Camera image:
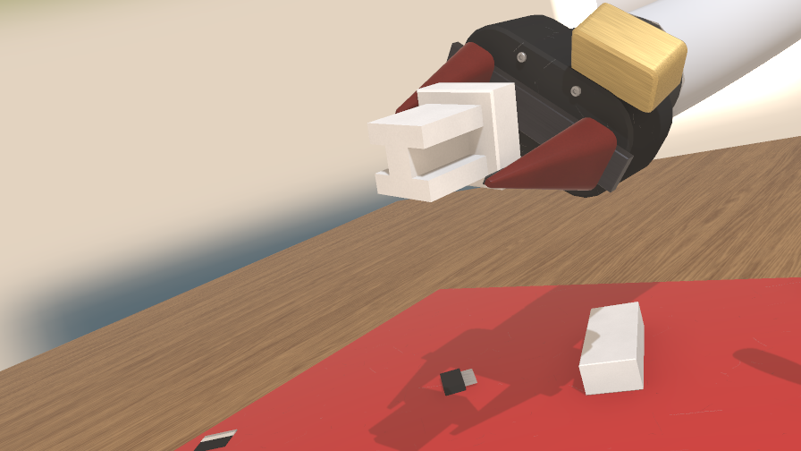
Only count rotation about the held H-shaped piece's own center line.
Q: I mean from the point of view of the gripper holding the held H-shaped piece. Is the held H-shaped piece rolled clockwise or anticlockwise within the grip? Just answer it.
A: clockwise
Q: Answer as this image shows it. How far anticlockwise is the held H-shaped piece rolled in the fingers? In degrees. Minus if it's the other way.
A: 30
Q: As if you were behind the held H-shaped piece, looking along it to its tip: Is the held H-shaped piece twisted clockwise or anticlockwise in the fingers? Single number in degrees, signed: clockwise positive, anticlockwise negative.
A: 30
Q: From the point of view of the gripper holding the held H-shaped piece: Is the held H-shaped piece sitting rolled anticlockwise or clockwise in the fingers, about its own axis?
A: clockwise
